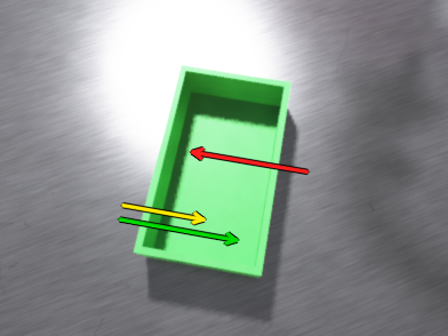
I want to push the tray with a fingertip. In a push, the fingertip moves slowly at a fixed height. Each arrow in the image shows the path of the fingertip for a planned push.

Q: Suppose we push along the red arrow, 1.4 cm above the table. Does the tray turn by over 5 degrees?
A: Yes.

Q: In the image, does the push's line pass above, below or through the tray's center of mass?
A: Above it

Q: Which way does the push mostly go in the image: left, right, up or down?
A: left
